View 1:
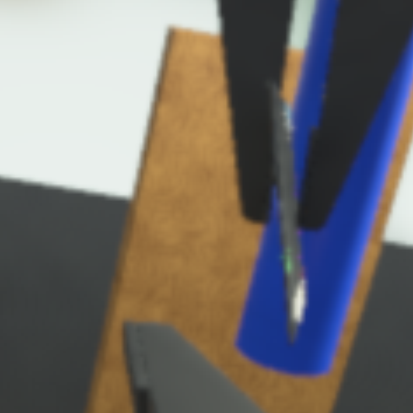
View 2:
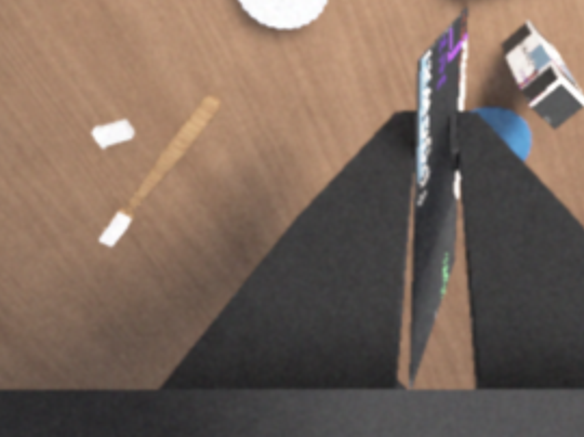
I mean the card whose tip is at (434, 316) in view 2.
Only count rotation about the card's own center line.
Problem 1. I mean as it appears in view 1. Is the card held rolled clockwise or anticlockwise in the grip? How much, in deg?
Anticlockwise, 13°
